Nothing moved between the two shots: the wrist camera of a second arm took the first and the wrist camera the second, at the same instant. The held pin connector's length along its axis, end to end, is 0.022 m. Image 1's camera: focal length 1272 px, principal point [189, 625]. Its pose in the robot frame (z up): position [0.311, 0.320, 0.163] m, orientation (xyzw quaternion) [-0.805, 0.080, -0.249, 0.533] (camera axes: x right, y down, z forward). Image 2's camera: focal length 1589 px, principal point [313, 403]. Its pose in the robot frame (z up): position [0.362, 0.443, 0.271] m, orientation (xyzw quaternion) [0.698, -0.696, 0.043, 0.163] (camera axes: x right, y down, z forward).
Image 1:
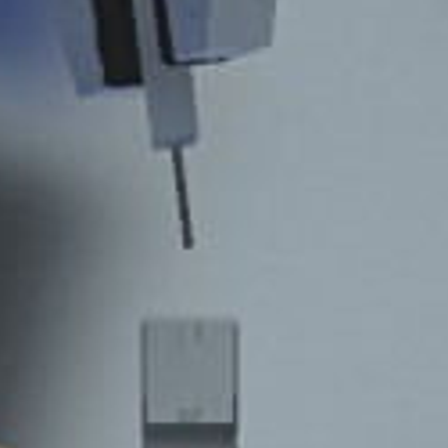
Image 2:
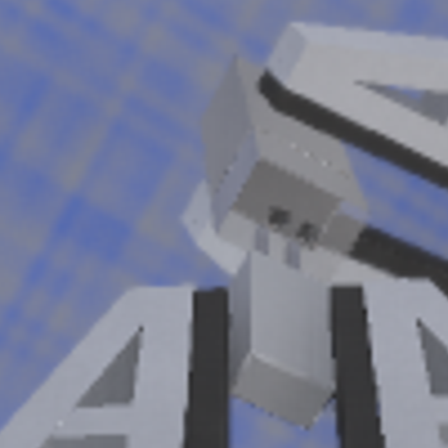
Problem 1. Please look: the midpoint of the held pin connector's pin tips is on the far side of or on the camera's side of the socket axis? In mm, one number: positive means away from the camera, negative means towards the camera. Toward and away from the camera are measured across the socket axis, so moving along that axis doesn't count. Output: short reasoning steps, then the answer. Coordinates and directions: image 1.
Image 1: tip at [188, 248], socket at [189, 318]
Image 2: tip at [276, 237], socket at [293, 225]
Let g be the gap along the axis, d the offset away from image 1's camera, and s the offset to the right in image 1
s ≈ -0.1 mm
In image 1 it looks 5.2 mm out along the axis: 1.0 g + 0.05 d = 5.2
In image 2 it looks -1.4 mm across the axis (right is positive): -0.72 d + 0.69 s = -1.4
Solving: g = 5.1 mm, d = 1.8 mm
Final answer: 1.8
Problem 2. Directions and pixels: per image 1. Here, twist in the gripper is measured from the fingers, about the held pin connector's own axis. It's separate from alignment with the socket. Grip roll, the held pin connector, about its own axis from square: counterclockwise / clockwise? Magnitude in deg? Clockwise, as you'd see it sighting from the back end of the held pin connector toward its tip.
30° clockwise
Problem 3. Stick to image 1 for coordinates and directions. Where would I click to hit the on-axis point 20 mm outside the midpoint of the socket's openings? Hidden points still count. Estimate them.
[189, 30]
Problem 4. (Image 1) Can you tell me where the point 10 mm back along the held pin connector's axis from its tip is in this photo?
[171, 108]
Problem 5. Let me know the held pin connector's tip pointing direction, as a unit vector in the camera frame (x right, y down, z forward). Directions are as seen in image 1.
[0.13, 0.95, 0.28]
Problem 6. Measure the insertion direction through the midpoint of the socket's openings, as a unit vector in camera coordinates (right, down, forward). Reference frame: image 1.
[0.00, 0.96, 0.28]
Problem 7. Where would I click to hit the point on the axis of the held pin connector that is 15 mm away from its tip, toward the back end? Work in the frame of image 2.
[279, 339]
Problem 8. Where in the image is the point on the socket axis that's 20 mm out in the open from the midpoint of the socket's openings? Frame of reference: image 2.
[319, 325]
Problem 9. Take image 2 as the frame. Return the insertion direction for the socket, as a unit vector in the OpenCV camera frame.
[-0.10, -0.43, 0.90]
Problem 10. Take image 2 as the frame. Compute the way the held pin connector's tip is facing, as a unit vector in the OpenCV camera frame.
[-0.03, -0.53, 0.85]
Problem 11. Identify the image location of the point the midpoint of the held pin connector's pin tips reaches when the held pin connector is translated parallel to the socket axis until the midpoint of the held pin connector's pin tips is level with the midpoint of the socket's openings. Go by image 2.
[271, 215]
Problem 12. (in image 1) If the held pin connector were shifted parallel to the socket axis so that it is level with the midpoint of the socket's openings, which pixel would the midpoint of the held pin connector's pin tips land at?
[188, 317]
